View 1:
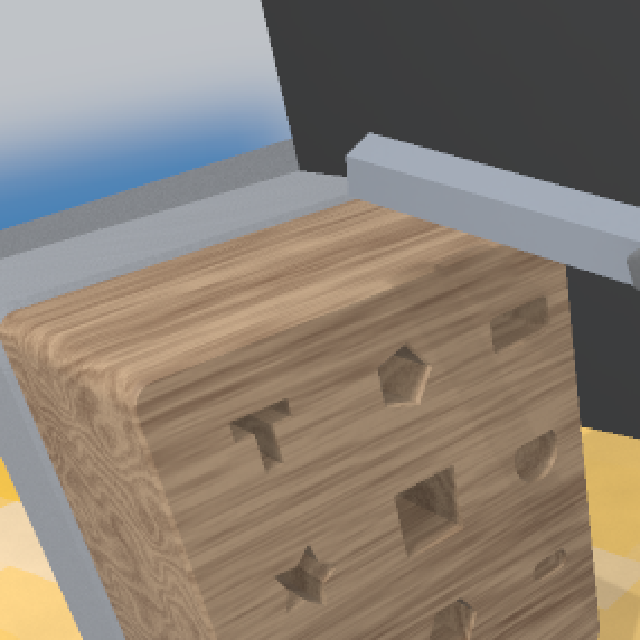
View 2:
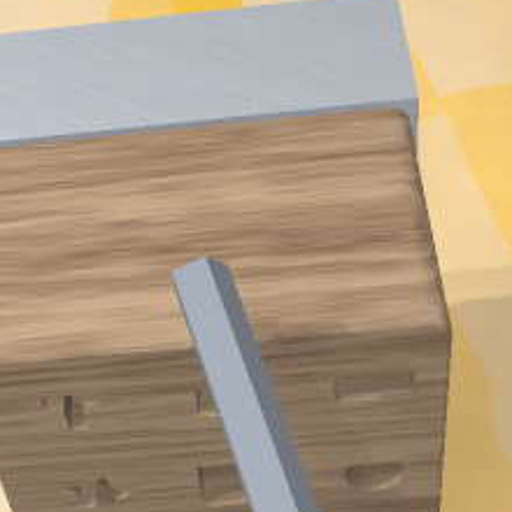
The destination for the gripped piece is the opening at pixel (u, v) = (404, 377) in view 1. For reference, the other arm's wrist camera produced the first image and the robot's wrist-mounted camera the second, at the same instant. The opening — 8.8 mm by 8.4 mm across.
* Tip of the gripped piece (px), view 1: (364, 168)
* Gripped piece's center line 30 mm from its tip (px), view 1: (569, 228)
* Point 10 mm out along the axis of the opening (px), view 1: (448, 393)
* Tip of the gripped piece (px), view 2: (197, 274)
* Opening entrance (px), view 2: (223, 400)
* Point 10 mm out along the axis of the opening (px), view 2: (225, 452)
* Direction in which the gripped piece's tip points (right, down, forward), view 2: [-0.28, -0.85, 0.44]
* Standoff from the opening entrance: 1.4 mm
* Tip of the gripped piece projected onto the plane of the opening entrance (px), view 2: (197, 267)
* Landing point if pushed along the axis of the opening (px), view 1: (358, 167)
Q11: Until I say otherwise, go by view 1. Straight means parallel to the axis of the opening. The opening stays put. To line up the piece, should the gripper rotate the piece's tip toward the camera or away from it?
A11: Rotate the tip 19° away from the camera.
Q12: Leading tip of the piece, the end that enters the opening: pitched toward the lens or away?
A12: Toward the lens
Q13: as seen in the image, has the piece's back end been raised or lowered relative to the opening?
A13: it's been lowered.
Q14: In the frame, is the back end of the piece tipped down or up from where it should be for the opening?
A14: down
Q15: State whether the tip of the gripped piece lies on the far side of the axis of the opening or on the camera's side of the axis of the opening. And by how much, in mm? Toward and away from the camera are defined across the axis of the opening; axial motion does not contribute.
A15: Camera's side, 14.5 mm
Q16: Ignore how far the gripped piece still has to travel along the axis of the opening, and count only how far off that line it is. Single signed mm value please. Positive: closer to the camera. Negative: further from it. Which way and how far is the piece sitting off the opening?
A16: 14.5
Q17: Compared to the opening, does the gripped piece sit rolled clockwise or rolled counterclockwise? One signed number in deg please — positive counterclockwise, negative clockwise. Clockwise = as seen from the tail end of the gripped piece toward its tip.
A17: 0
